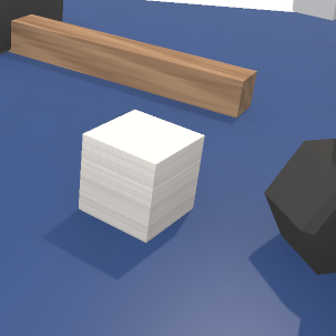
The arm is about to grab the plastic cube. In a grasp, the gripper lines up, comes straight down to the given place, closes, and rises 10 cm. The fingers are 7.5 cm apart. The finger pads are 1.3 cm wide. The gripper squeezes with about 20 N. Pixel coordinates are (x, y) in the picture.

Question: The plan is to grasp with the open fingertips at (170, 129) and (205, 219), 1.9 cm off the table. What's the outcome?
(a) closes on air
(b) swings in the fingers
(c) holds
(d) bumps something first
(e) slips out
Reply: e
